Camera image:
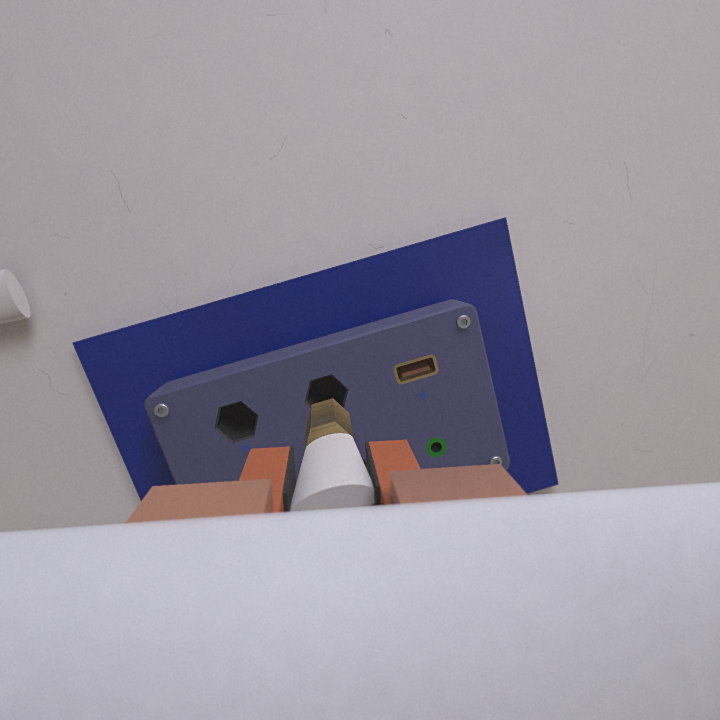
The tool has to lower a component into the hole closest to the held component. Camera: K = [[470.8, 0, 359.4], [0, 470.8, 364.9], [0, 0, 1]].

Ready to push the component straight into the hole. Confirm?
Yes. It's lined up and straight, so guide it straight in.
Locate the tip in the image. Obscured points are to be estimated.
(327, 418)
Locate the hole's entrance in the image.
(326, 395)
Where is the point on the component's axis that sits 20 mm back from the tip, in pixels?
(329, 445)
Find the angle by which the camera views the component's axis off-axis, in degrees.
19
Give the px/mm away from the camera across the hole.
2.9
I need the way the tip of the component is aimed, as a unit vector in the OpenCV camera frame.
[-0.08, -0.22, 0.97]
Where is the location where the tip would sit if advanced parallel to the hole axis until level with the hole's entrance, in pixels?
(326, 395)
